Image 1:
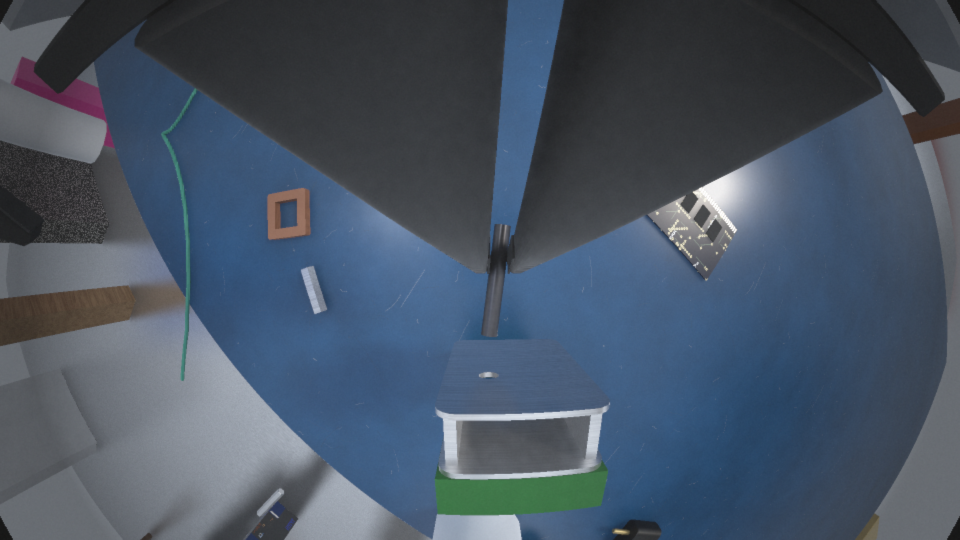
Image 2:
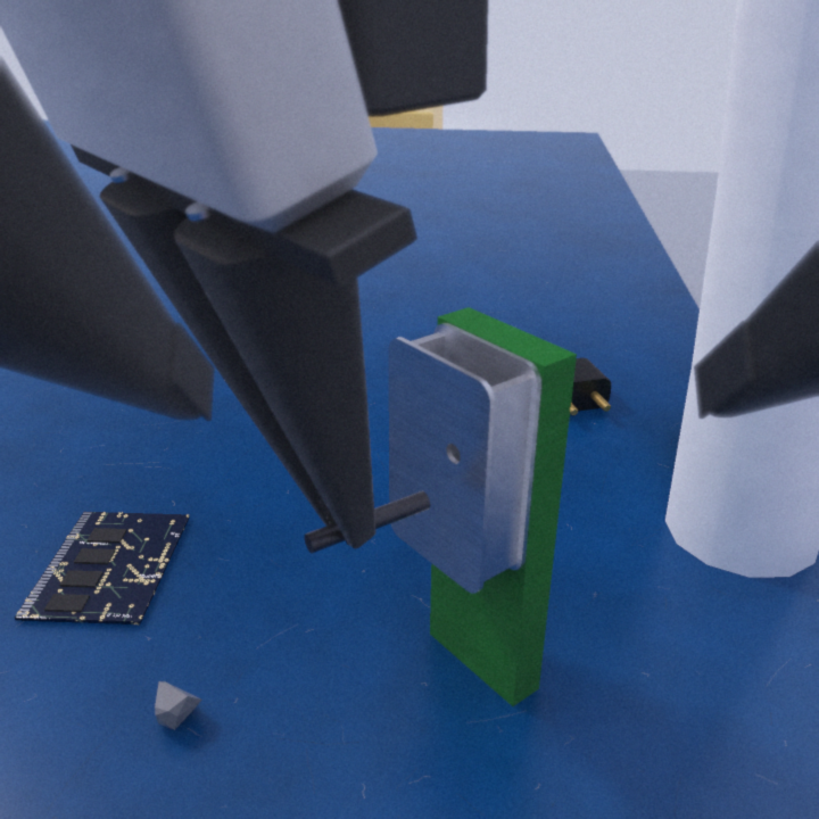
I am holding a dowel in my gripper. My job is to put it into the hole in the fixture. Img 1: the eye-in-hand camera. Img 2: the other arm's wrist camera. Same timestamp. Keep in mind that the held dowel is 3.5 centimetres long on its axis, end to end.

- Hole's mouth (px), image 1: (488, 375)
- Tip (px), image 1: (489, 335)
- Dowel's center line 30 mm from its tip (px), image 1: (500, 242)
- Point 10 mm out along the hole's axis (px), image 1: (488, 342)
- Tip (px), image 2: (425, 500)
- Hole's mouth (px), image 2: (453, 453)
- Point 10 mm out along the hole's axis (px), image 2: (425, 465)
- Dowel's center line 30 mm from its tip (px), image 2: (327, 536)
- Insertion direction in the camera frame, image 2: [0.78, -0.29, 0.55]
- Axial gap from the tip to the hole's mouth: 9.6 mm
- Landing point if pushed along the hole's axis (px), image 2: (451, 488)
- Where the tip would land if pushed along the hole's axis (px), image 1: (489, 363)
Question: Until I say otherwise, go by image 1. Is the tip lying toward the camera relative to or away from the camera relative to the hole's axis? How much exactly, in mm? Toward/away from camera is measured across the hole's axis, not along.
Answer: Away, 11.7 mm
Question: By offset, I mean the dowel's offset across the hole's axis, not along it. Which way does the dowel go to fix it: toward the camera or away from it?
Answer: Toward the camera, 11.7 mm.
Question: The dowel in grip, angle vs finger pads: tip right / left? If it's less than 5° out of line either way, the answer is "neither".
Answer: Left
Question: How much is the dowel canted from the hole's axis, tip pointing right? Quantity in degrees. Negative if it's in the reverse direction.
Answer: -7
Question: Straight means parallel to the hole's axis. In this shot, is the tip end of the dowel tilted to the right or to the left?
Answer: It's tilted to the left.
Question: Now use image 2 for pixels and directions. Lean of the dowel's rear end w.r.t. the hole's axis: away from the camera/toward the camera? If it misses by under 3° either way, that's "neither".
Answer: Away
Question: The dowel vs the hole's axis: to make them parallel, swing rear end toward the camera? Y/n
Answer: Yes
